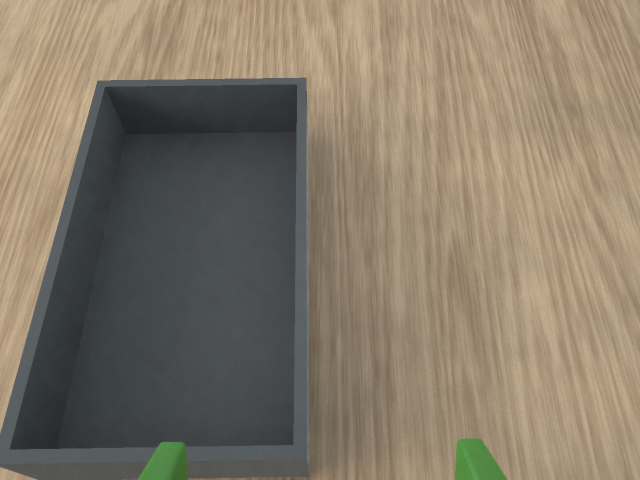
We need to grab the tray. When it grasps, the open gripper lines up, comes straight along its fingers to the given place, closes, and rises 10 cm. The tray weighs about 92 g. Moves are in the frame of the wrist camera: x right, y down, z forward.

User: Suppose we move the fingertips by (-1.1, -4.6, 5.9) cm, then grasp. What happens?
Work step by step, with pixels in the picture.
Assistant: Open fingertips: (196, 275) and (381, 273)
Their height above the table: 3.2 cm
Way in: clear.
The fingers overlap it by 1.2 cm from their tips.
Width at the pads: 0.3 cm
Once gripped, the pads press on it head-on.
Weight: about 92 g
Center of mass: (193, 261)
The pads can hold that.
Answer: It's held firmly, and lifts cleanly.
